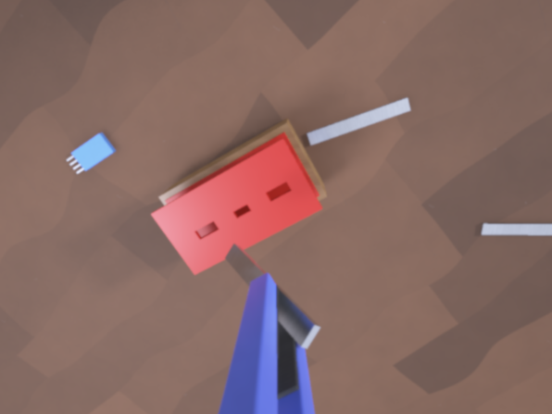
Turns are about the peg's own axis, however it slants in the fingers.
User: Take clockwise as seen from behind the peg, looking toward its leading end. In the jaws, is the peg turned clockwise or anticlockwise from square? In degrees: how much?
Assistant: anticlockwise, 29°

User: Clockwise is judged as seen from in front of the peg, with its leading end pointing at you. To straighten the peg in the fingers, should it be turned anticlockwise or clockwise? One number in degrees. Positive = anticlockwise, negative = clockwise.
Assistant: 29

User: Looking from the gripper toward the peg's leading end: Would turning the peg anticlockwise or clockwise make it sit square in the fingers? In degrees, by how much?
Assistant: clockwise, 29°
